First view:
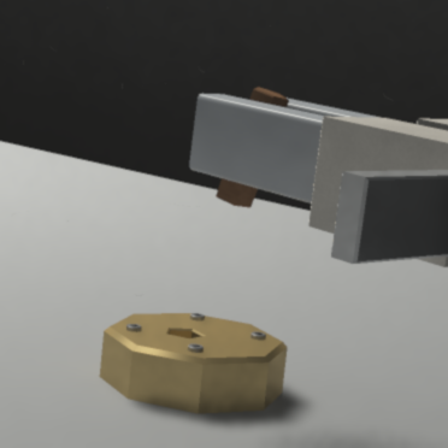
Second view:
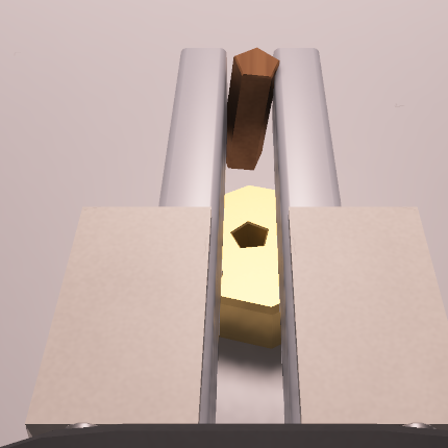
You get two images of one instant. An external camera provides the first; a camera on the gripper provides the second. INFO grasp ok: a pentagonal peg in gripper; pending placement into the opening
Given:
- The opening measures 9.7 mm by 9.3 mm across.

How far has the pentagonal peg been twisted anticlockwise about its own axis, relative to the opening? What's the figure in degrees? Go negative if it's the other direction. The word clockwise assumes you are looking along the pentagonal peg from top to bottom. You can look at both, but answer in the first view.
-7
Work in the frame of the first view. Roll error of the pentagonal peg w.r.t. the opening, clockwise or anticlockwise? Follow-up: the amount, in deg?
7 degrees clockwise
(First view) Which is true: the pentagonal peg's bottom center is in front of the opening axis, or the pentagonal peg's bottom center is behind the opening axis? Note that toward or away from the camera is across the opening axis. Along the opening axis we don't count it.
In front
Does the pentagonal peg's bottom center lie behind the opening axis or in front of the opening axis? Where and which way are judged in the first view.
In front
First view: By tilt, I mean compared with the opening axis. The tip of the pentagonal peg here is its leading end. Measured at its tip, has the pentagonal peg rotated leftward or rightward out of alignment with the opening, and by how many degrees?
Leftward, 13°
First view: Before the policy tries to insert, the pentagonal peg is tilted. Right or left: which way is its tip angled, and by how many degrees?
Left, 13 degrees
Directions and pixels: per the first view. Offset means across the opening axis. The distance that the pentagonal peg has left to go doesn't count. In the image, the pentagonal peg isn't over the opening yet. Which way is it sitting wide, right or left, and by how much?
Right, 8.7 mm
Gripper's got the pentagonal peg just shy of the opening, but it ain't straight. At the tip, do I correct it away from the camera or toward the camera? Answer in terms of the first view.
Toward
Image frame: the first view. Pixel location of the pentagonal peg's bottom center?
(232, 201)
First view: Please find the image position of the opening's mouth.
(184, 332)
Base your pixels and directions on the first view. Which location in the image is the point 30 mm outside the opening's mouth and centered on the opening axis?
(196, 221)
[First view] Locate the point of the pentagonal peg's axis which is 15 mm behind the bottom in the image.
(251, 145)
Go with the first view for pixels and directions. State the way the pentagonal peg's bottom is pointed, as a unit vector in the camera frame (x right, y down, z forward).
[-0.31, 0.93, 0.19]
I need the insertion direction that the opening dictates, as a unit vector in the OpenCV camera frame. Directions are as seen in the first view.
[-0.09, 0.99, 0.12]
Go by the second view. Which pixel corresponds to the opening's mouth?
(250, 235)
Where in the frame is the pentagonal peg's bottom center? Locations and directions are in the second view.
(241, 156)
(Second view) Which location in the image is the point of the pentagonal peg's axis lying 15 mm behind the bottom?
(248, 111)
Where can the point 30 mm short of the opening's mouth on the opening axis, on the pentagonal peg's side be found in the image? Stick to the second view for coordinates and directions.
(250, 146)
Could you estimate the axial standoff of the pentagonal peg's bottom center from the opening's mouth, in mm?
38.2
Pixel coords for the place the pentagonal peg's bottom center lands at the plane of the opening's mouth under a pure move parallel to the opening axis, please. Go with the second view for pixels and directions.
(242, 275)
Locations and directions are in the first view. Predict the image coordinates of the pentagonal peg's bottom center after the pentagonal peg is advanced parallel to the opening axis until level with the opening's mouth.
(216, 348)
